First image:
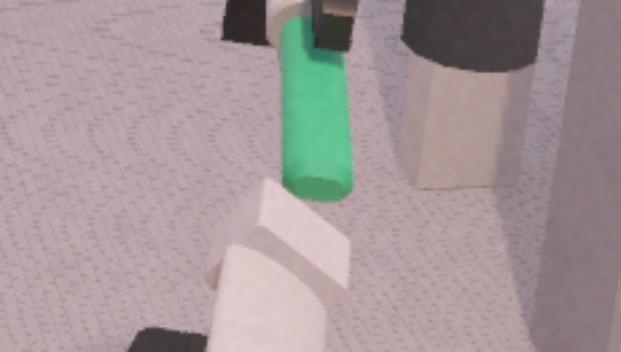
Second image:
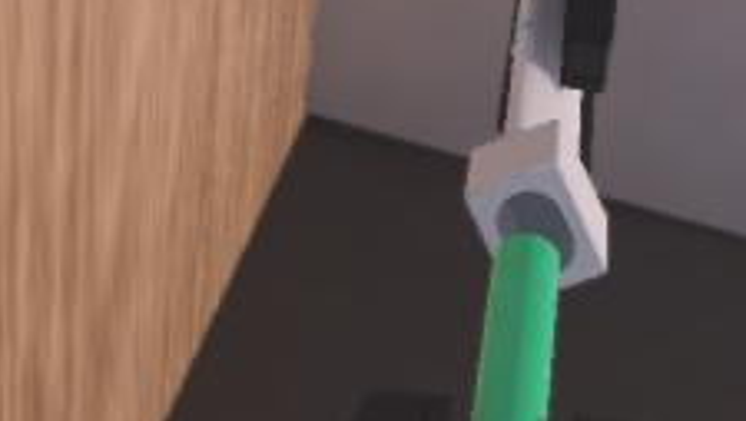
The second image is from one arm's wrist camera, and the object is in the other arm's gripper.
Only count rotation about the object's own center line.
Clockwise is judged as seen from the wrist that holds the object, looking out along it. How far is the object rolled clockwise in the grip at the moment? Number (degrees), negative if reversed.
31

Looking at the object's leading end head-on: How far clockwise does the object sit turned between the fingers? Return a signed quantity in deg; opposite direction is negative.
-31

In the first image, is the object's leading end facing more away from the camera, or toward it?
Away

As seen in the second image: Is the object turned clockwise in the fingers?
No
